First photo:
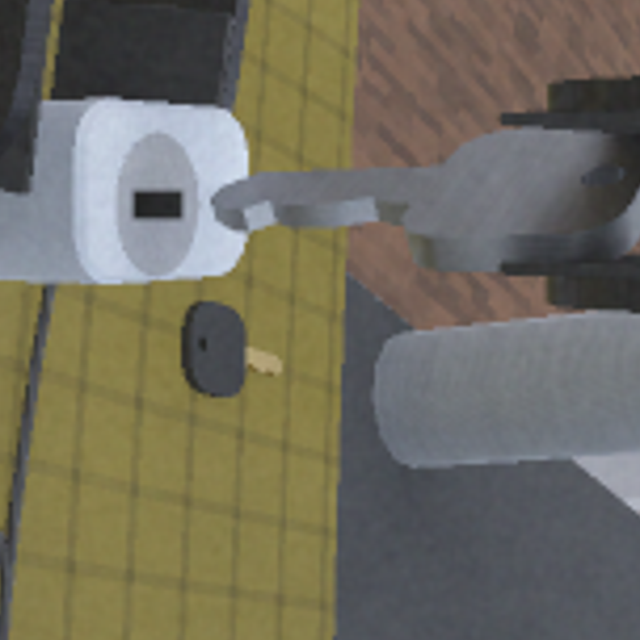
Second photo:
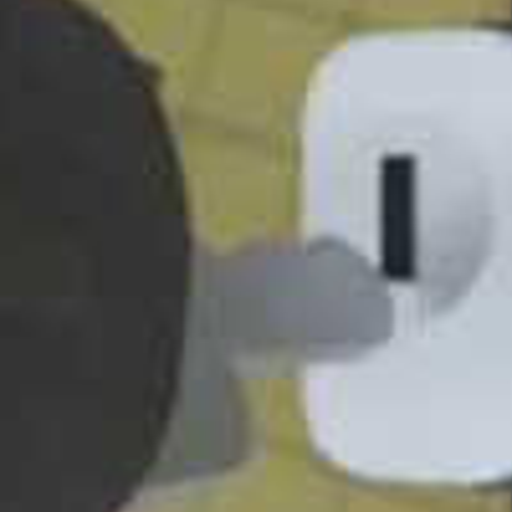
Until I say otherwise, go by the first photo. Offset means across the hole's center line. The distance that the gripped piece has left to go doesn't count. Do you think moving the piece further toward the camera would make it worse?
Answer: No

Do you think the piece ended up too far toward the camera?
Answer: No

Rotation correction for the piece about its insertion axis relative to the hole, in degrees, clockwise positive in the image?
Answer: +28.3

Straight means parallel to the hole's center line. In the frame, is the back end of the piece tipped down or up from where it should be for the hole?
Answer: up

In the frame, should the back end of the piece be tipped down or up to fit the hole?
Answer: down
